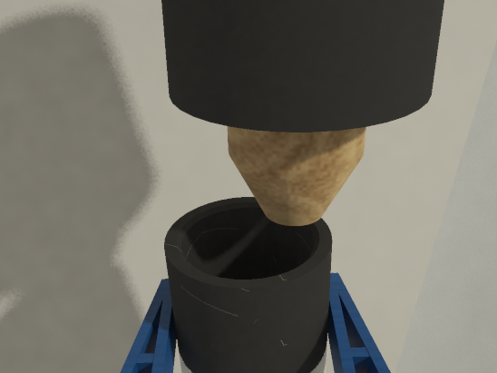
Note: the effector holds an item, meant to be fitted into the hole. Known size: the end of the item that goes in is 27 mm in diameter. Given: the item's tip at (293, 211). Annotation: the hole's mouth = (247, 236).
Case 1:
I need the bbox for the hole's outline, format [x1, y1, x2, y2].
[181, 203, 314, 276]

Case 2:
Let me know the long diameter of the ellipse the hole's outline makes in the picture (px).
134 px

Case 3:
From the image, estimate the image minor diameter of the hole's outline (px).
72 px

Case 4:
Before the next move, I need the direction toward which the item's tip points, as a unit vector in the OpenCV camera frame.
[0.04, 0.86, 0.50]

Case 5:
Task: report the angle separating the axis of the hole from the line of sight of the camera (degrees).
57°

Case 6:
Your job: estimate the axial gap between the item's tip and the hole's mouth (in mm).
4.6 mm

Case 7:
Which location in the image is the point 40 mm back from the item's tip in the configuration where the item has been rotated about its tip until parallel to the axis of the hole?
(294, 15)

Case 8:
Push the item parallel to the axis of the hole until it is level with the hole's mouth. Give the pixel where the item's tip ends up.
(293, 229)

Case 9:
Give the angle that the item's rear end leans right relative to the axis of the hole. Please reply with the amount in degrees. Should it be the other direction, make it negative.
1

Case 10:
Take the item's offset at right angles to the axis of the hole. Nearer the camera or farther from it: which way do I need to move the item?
Nearer the camera.

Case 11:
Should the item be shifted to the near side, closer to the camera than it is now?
Yes

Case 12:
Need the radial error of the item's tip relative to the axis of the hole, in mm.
10.3 mm
